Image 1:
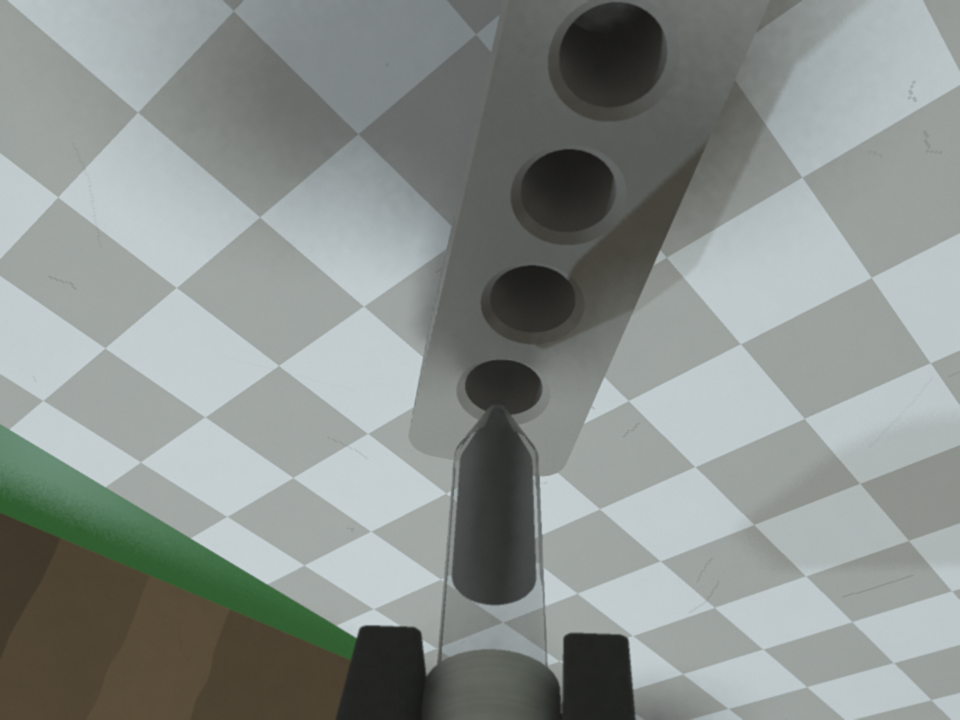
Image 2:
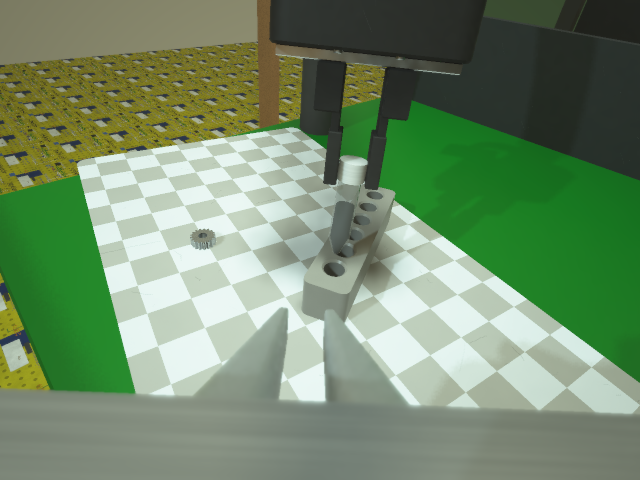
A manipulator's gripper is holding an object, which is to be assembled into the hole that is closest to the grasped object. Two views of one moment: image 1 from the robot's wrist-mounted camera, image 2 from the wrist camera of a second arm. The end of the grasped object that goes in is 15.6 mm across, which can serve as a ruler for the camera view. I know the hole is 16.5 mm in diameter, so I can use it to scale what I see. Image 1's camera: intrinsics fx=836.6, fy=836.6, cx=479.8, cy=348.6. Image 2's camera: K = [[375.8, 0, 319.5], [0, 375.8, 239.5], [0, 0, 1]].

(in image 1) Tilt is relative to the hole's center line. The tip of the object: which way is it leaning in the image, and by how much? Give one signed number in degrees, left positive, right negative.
2°
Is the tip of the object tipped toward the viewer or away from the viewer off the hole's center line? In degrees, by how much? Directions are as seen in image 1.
7° away
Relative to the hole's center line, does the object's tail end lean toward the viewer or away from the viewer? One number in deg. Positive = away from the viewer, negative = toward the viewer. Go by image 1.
-7
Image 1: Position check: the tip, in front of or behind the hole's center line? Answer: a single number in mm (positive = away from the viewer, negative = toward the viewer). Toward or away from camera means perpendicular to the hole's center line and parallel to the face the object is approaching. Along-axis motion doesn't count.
-4.9
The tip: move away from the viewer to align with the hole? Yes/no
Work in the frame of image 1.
yes
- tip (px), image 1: [497, 412]
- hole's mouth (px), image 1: [503, 393]
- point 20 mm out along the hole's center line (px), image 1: [497, 466]
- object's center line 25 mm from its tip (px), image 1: [495, 504]
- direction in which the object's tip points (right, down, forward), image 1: [0.03, -0.57, 0.82]
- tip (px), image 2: [335, 253]
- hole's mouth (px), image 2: [334, 267]
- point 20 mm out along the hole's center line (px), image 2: [337, 247]
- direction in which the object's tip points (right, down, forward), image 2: [-0.14, 0.84, 0.52]
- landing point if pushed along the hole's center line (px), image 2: [334, 263]
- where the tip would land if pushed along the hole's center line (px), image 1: [500, 376]
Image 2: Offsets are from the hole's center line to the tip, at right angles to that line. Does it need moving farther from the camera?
No.
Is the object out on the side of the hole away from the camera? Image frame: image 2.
Yes
